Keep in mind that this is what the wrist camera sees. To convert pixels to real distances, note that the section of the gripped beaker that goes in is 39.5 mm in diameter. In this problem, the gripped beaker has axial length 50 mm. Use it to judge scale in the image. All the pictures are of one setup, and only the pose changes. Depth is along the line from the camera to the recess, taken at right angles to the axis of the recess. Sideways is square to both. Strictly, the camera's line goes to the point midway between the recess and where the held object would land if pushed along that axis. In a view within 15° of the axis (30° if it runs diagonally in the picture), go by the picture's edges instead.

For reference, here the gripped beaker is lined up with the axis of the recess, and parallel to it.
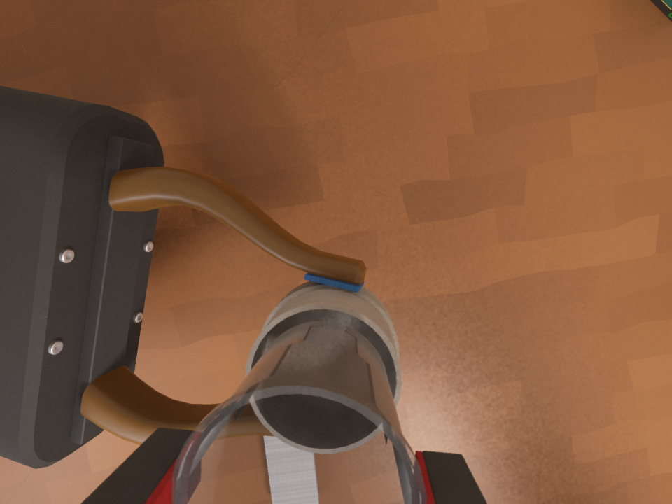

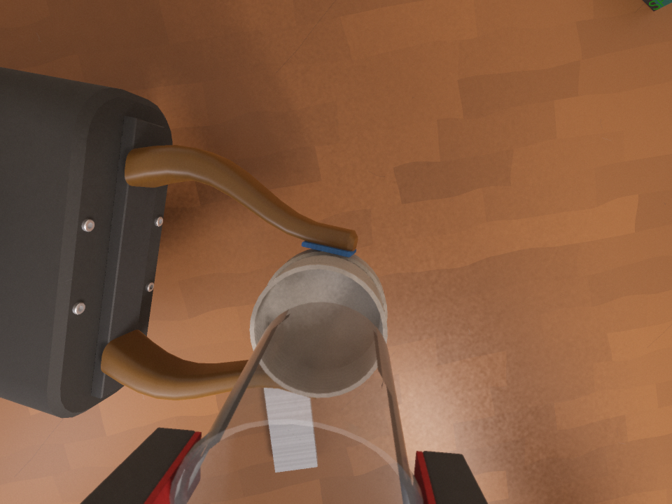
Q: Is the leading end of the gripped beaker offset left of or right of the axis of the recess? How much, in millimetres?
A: Right, 3.9 mm

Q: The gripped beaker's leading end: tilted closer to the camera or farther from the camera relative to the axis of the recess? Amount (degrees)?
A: Closer, 10.4°

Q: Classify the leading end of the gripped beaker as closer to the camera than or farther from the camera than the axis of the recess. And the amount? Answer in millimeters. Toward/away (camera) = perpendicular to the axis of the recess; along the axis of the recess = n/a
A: Farther, 0.6 mm

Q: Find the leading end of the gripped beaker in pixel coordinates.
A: [323, 362]

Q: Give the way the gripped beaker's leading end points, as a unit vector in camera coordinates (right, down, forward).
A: [0.06, -0.32, 0.95]

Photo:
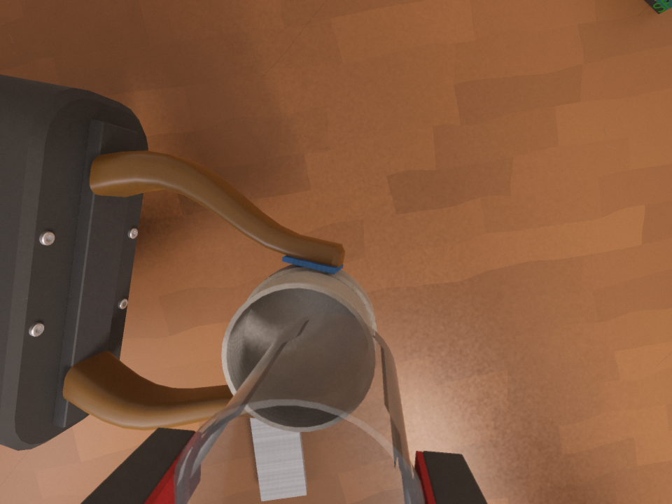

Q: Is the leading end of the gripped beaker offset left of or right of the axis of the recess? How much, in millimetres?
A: Right, 11.0 mm

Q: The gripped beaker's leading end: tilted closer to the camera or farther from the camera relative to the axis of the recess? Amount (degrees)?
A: Closer, 5.8°

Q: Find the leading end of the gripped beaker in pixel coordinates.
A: [330, 374]

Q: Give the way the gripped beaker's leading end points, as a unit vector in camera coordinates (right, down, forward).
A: [0.10, -0.20, 0.97]

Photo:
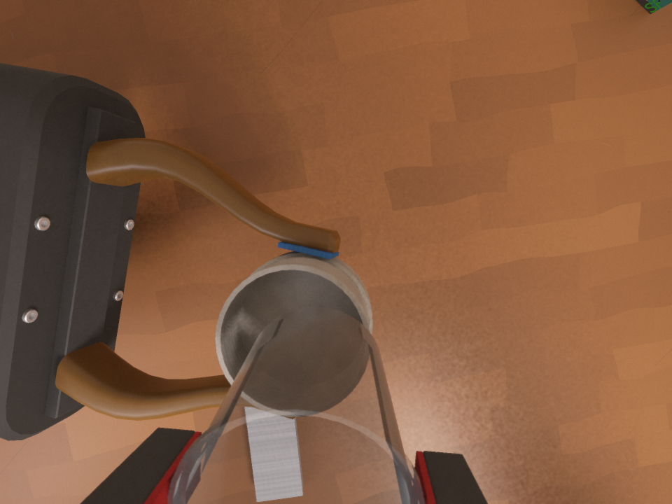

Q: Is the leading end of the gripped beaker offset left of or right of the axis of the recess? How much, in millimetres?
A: Right, 9.6 mm

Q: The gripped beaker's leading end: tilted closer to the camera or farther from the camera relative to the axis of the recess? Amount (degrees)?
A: Closer, 9.1°

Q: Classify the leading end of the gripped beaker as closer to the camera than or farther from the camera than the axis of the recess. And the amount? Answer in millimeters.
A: Farther, 3.0 mm

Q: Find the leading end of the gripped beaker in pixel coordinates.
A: [316, 367]

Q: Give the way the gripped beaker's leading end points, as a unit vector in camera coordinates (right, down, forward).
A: [0.01, -0.27, 0.96]

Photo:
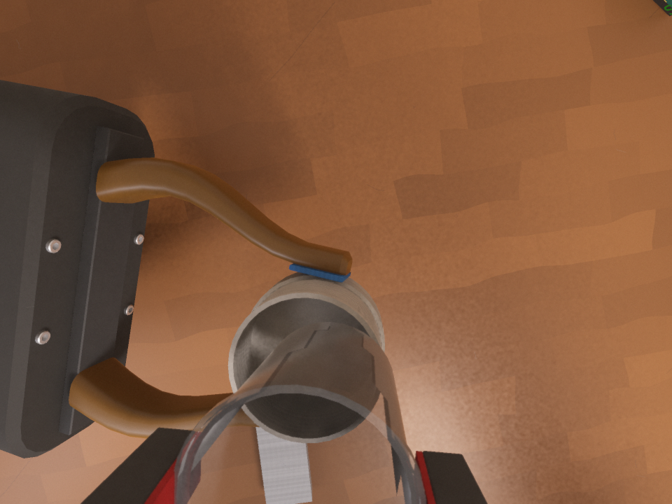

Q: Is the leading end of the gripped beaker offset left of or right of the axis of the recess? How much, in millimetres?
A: Right, 8.3 mm

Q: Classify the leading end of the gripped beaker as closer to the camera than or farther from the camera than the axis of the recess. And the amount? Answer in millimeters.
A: Farther, 1.7 mm

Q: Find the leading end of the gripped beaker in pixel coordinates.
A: [329, 385]

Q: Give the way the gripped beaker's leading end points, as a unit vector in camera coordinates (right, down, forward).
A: [0.09, -0.11, 0.99]
